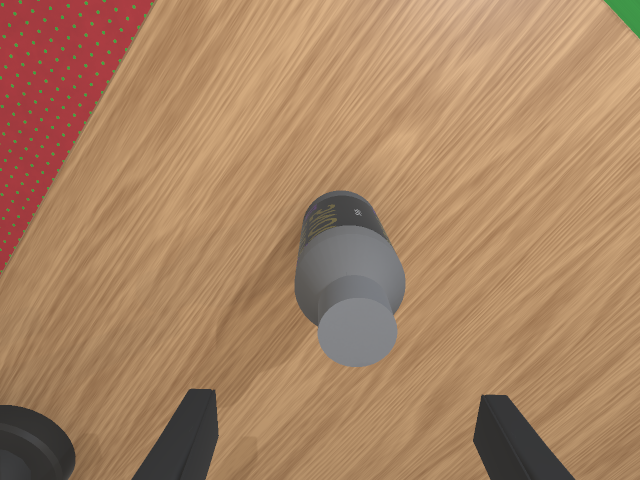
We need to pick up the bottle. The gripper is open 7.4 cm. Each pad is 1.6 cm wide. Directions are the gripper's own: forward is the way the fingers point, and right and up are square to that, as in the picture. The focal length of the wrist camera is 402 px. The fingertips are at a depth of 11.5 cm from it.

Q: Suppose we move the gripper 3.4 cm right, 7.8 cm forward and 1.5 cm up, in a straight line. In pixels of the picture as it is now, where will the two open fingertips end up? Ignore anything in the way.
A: (331, 262) and (493, 266)

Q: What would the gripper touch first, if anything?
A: The bottle

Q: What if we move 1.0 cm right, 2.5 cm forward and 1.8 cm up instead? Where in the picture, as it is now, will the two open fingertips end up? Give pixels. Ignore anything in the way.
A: (264, 315) and (489, 320)

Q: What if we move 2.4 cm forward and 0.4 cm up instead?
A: (233, 350) and (452, 355)
